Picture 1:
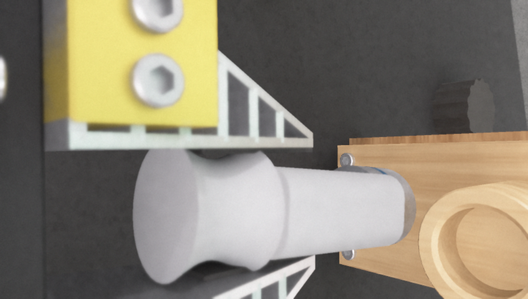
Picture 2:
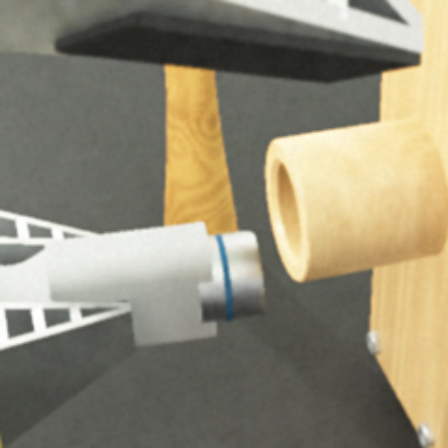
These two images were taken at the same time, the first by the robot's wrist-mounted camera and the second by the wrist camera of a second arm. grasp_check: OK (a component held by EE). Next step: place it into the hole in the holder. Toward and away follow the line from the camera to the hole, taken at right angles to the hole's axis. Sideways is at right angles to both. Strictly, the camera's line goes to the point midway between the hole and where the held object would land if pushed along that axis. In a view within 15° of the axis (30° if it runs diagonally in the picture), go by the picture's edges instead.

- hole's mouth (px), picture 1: x=479, y=254
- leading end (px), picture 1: x=382, y=206
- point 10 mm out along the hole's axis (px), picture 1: x=456, y=263
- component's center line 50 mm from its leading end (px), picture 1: x=197, y=209
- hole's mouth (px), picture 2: x=285, y=211
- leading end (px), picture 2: x=256, y=273
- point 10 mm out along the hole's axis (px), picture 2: x=234, y=220
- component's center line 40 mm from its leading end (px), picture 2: x=59, y=299
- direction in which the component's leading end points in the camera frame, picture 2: [0.98, -0.13, 0.17]
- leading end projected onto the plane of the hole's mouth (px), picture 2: x=274, y=270
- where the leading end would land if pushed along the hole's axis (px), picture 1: x=392, y=204
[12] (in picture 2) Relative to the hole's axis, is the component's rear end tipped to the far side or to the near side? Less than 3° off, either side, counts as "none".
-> far side
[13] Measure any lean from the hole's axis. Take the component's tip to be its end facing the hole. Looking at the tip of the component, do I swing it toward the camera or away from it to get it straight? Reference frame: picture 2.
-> Away
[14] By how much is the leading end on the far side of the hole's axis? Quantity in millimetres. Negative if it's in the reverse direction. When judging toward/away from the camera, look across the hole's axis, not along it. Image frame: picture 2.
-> 19
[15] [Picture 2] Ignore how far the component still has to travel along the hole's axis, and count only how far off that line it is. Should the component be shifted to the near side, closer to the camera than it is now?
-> Yes
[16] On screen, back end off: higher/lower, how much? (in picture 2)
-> Higher, 3°
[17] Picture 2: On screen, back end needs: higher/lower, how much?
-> Lower, 3°
